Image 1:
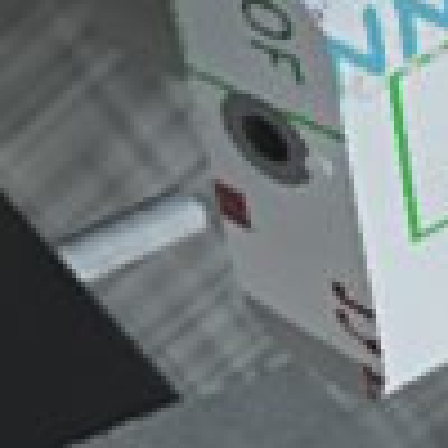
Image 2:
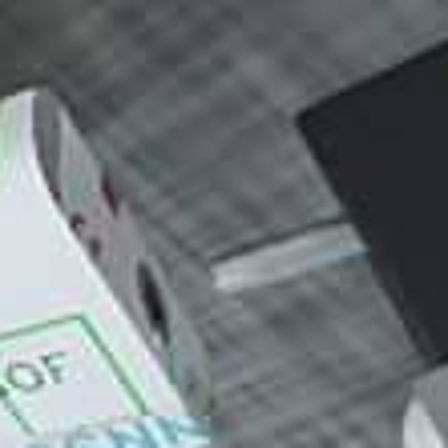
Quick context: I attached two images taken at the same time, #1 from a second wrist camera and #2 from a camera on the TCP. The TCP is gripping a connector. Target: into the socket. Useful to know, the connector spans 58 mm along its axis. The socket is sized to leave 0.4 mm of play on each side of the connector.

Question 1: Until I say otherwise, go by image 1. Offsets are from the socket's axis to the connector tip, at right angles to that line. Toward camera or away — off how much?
0.8 mm away from the camera.

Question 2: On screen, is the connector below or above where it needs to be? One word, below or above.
below

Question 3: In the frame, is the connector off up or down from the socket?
down

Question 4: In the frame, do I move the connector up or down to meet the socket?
up

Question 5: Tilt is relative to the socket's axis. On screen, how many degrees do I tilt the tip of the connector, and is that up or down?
6°, up

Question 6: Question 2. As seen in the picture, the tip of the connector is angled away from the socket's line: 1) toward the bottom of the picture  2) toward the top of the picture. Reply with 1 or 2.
1
